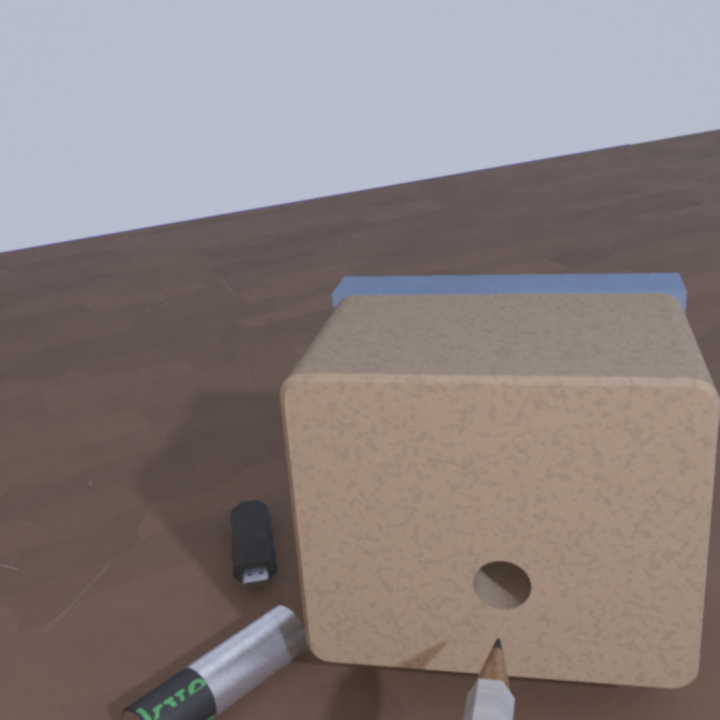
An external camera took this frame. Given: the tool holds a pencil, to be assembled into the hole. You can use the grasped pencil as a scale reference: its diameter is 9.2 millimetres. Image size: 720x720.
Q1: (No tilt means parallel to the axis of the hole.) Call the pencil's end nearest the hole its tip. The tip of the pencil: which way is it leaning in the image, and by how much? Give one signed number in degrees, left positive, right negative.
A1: -2°
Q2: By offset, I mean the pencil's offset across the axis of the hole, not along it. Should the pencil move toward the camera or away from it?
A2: toward
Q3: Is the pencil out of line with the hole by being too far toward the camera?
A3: No
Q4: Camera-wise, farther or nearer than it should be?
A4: Farther
